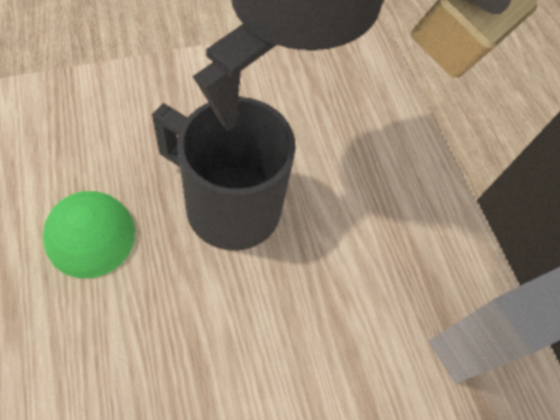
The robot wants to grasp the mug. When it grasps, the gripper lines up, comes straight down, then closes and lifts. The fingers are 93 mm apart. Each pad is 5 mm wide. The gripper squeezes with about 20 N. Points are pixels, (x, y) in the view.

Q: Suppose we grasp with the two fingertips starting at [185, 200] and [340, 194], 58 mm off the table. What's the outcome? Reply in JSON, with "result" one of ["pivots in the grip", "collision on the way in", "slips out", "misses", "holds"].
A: {"result": "slips out"}
